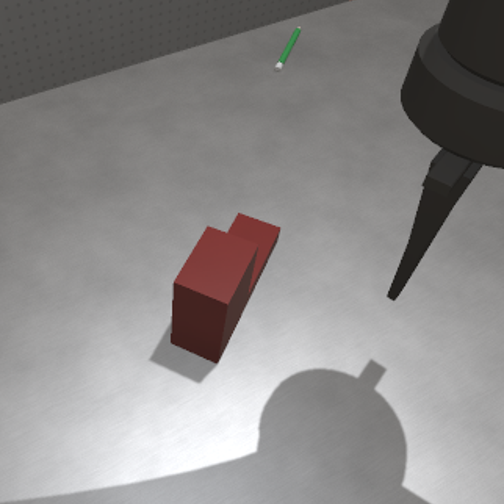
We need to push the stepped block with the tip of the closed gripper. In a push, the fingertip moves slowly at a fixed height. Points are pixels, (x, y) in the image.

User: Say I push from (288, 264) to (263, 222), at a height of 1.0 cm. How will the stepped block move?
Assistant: It slides, and turns counterclockwise by about 10° (seen from above).
